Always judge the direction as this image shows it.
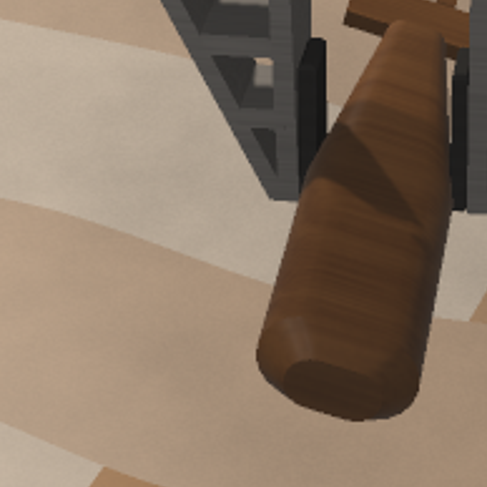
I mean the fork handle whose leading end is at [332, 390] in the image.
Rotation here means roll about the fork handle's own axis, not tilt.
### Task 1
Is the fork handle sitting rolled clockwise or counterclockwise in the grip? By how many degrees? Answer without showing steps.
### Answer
clockwise, 15.8°
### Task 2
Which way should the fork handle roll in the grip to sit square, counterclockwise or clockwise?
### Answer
counterclockwise
